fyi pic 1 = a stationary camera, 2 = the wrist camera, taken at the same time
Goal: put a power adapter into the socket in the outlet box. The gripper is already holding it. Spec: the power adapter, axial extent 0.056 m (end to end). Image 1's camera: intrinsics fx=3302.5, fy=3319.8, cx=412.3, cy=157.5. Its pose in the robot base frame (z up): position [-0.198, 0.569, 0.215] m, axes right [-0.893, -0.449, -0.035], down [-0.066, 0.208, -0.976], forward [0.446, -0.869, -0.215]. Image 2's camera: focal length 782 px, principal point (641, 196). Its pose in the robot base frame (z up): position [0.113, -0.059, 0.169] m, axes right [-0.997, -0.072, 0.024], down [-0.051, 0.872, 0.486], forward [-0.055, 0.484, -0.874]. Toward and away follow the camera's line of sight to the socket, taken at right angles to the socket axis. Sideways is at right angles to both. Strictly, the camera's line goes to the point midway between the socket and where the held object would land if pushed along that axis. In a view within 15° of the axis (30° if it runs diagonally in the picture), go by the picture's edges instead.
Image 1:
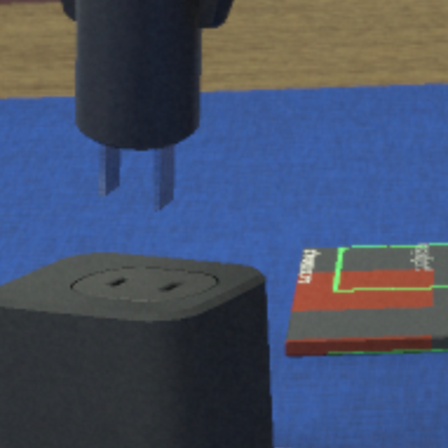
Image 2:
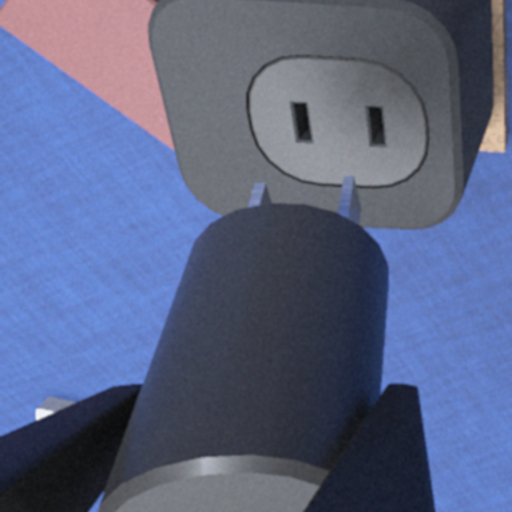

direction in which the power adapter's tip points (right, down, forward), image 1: [-0.05, 0.90, 0.43]
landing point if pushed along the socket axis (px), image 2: (347, 142)
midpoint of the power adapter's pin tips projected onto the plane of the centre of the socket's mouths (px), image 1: (141, 287)

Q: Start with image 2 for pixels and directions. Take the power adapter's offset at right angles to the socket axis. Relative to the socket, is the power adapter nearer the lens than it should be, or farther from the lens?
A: Farther
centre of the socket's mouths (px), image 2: (339, 124)

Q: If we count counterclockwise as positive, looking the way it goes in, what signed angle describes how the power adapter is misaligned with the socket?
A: 3°

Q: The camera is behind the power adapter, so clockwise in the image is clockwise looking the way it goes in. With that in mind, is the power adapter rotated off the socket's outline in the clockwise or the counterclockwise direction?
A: It's rotated off in the counterclockwise direction.
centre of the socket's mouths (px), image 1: (144, 283)
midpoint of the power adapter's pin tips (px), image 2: (309, 194)
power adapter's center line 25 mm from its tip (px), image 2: (285, 313)
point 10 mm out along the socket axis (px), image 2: (319, 149)
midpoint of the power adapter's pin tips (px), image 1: (136, 198)
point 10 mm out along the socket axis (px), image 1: (142, 237)

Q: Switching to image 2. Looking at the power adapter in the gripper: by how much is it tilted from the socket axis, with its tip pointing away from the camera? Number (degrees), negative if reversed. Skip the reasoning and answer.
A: -1

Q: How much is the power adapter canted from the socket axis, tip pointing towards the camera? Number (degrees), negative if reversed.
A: +1
